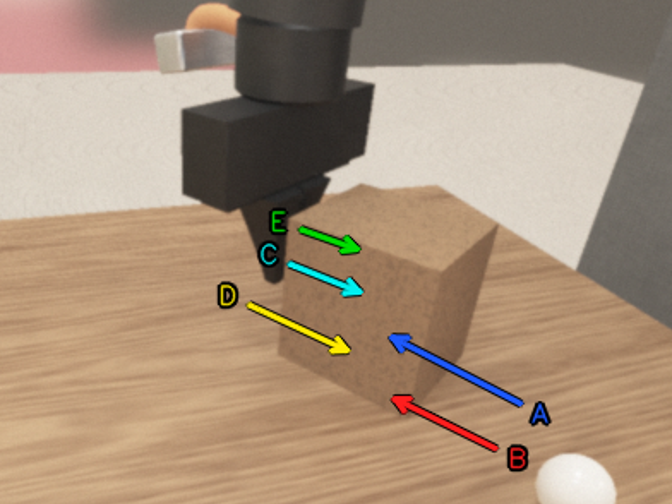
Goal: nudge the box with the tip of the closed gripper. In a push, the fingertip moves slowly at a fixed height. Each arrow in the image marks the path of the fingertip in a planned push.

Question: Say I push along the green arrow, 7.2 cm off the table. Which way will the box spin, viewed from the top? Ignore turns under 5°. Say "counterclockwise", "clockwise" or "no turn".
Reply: no turn
